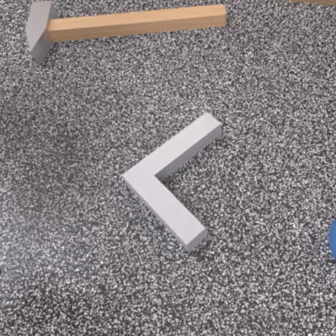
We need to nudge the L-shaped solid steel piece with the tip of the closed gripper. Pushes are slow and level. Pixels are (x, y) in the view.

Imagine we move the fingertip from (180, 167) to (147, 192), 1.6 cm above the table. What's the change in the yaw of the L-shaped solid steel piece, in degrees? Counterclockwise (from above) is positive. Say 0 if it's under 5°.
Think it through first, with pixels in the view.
In the view, it goes mostly left.
The center of mass is at (173, 176).
The push's line passes through the center of mass.
Pushing left, through the center of mass, slides it with almost no turn.
Answer: 0
